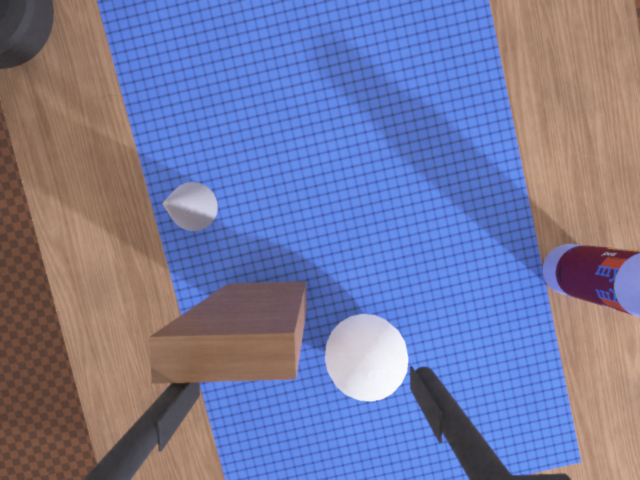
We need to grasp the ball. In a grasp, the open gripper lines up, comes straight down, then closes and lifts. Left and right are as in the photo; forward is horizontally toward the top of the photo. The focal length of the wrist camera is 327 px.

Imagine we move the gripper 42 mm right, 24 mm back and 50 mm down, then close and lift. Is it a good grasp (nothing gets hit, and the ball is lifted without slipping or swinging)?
No

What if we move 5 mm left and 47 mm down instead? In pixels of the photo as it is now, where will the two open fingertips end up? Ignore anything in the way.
(219, 347) and (382, 343)

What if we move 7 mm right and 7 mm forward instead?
(212, 371) and (423, 365)

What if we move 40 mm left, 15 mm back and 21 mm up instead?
(93, 440) and (332, 433)

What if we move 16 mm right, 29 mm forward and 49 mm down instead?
(251, 303) and (414, 298)
